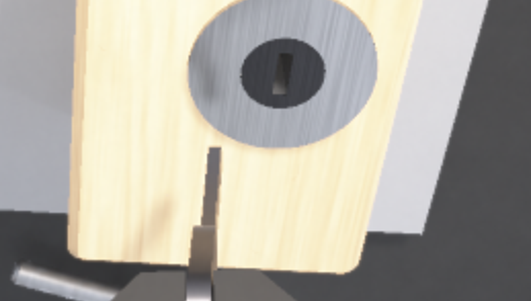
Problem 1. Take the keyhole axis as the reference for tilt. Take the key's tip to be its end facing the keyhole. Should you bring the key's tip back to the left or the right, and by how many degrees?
The left, 4°

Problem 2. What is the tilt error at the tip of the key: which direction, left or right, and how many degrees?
Right, 4°

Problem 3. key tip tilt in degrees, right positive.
4

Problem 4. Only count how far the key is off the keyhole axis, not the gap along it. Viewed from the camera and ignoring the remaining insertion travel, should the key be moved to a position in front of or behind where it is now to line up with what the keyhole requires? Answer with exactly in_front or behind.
in_front

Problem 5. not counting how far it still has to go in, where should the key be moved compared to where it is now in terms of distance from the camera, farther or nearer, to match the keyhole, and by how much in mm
nearer, 9.0 mm

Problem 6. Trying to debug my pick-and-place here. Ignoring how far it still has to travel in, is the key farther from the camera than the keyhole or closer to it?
Farther

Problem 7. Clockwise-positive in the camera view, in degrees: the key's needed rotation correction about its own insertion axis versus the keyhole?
7°

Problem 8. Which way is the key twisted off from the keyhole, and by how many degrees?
Counterclockwise, 7°

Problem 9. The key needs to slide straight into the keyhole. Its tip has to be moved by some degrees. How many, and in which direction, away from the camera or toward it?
7 degrees, toward the camera.

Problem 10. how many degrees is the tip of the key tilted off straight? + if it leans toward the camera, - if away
-7°

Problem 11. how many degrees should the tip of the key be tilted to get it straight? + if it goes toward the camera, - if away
+7°

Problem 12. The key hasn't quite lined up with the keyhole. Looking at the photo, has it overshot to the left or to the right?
It has overshot to the left.

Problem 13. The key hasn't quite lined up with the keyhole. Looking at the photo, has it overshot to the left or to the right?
It has overshot to the left.

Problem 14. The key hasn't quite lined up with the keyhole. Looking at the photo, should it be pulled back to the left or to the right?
It should be pulled back to the right.
